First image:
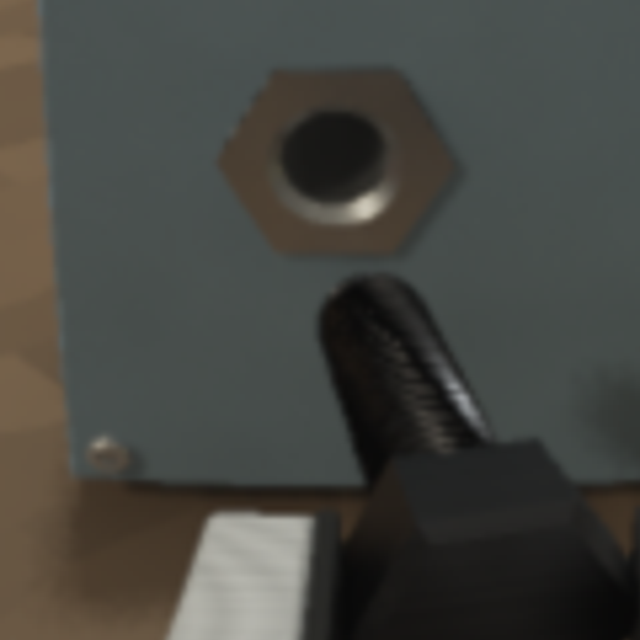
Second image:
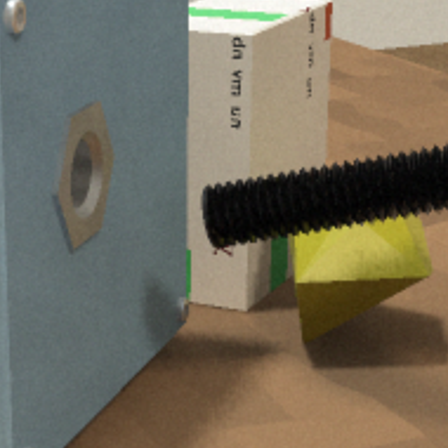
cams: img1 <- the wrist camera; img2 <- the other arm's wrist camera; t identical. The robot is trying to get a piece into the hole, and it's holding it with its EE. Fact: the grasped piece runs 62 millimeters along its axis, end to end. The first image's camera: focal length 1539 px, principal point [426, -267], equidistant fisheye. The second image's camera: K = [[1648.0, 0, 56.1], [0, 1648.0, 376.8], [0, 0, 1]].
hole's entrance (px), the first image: [335, 165]
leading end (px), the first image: [371, 321]
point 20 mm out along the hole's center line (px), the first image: [336, 255]
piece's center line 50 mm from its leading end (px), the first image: [469, 550]
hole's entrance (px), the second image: [87, 174]
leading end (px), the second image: [210, 217]
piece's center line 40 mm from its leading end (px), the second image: [435, 179]
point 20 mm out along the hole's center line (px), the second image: [192, 183]
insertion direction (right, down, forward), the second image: [-0.92, -0.13, 0.36]
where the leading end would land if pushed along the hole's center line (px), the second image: [95, 206]
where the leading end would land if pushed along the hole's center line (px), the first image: [366, 217]

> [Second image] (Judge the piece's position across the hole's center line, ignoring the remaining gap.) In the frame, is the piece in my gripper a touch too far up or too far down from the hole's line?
down

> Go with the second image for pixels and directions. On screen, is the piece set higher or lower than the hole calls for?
lower

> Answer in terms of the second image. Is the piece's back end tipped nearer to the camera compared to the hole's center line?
no

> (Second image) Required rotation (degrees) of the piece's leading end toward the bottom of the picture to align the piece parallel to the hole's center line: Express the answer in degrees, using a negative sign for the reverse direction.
-14

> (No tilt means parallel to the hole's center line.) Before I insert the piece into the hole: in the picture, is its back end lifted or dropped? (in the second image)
Lifted

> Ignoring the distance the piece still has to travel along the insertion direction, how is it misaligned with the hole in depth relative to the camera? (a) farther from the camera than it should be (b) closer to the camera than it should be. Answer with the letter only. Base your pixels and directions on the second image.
a

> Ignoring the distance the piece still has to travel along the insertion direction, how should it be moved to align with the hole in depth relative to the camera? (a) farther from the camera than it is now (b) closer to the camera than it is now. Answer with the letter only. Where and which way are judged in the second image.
b
